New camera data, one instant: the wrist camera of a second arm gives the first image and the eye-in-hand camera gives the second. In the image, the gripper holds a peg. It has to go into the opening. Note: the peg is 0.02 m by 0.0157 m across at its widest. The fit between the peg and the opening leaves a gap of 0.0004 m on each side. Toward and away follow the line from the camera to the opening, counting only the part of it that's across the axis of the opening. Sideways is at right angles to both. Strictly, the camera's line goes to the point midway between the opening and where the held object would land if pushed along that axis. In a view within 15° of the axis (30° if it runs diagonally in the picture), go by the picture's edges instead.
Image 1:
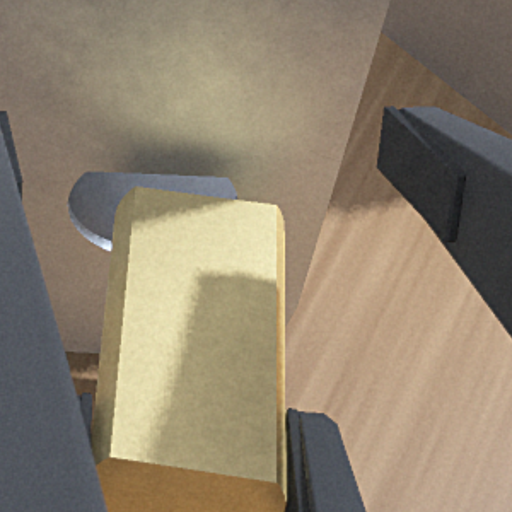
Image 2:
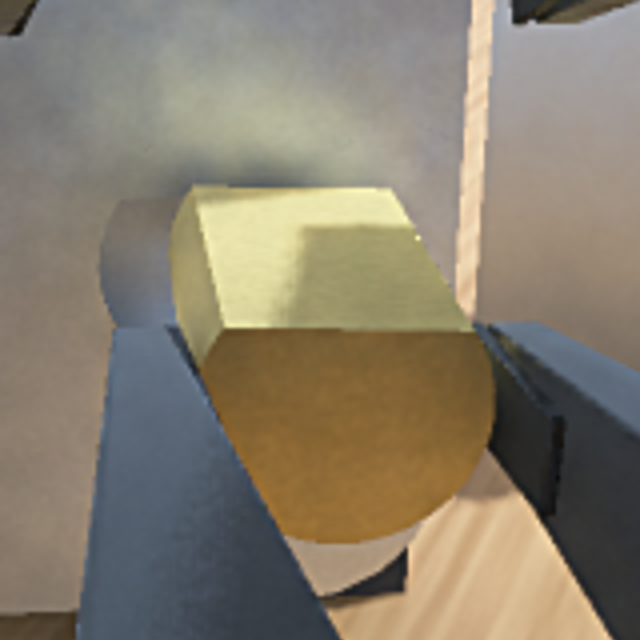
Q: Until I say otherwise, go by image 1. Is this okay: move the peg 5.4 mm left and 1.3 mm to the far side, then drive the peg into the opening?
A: No. Swing the peg's back end 5° right, pivoting on its leading end. Then make that move, and guide it straight in.
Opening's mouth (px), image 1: [152, 206]
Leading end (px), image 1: [198, 225]
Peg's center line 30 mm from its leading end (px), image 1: [186, 448]
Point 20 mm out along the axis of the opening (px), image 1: [156, 343]
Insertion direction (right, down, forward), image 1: [0.08, -0.74, 0.67]
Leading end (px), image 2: [287, 253]
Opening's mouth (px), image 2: [217, 263]
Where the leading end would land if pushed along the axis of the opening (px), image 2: [277, 238]
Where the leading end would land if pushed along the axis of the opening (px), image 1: [196, 198]

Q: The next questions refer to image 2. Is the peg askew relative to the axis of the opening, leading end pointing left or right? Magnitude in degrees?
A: Right, 4°

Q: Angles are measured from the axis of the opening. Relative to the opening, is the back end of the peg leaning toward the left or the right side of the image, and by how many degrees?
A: Toward the left side, 4 degrees
